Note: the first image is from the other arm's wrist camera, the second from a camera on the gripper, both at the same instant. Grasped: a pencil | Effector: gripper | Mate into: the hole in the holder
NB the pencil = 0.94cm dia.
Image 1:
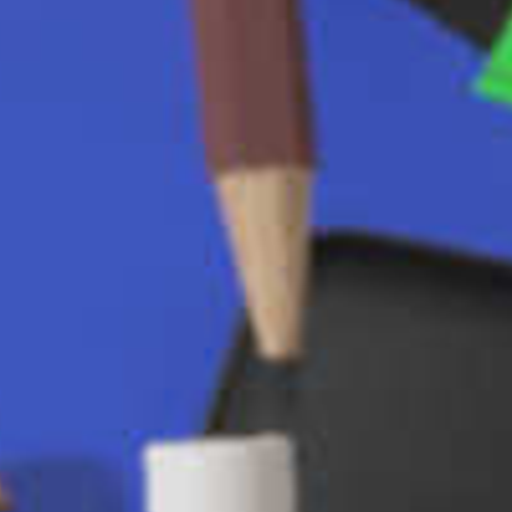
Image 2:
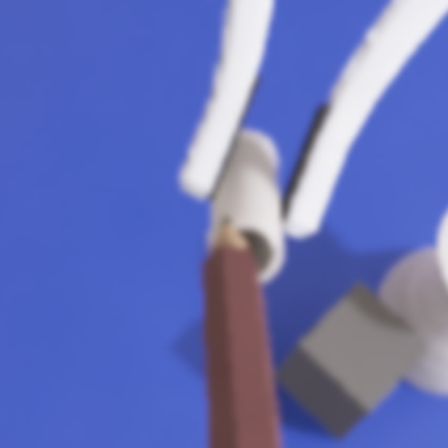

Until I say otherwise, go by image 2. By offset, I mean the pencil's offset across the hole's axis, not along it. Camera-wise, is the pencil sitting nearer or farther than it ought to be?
nearer
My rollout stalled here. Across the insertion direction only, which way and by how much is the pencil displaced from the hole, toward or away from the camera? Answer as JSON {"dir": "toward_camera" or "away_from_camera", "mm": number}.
{"dir": "toward_camera", "mm": 7.3}
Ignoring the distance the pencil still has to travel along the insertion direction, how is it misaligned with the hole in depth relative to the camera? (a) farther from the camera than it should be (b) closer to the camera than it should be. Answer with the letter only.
b
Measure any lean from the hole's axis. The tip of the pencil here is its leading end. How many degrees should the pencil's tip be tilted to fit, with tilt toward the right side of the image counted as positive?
3°
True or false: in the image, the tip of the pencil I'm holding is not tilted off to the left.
False
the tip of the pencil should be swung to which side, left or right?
right
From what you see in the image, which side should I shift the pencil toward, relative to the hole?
The right
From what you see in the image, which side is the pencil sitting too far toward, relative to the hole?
The left
